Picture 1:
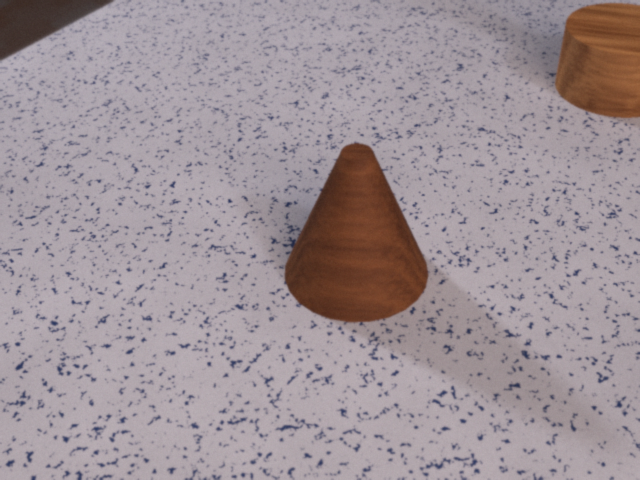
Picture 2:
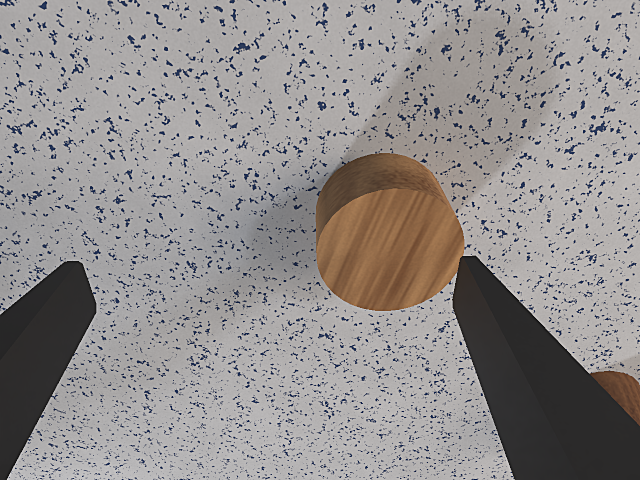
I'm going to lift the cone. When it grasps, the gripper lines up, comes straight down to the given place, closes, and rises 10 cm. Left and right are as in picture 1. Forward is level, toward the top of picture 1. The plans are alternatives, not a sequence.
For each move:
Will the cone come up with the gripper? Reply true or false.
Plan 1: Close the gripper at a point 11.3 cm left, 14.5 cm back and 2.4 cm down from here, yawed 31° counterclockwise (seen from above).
true
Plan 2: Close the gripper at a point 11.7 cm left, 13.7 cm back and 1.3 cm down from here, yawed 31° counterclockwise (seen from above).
true
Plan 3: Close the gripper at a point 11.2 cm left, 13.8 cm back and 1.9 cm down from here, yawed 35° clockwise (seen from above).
true
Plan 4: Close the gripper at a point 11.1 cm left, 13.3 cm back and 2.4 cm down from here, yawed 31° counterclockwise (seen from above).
true
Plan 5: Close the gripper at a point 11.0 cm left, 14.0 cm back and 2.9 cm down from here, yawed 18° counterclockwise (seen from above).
true
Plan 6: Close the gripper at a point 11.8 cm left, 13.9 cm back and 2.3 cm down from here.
true
